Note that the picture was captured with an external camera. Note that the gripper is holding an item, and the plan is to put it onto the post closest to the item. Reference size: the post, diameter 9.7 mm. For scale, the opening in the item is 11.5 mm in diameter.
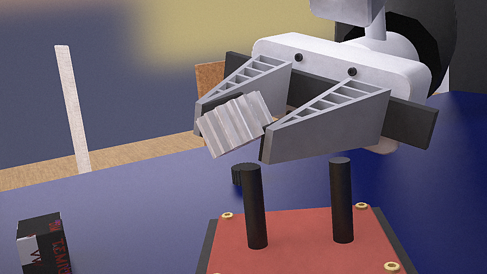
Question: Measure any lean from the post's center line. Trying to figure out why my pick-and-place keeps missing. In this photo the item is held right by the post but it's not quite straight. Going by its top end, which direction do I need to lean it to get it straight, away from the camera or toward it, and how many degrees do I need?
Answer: Toward the camera, 17°

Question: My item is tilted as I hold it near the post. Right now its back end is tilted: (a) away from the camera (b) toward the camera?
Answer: a

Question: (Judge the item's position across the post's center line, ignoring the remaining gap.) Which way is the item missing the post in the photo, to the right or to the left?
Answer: It's missing it to the left.

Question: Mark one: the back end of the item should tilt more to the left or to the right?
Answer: right

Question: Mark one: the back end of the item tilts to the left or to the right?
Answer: left

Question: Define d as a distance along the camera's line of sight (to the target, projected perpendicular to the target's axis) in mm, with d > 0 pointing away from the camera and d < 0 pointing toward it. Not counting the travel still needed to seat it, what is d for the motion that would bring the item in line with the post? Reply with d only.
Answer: 4.2

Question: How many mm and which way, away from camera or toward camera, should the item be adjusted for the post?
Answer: 4.2 mm away from the camera.

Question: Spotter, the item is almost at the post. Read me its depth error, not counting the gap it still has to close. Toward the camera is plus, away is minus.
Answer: +4.2 mm
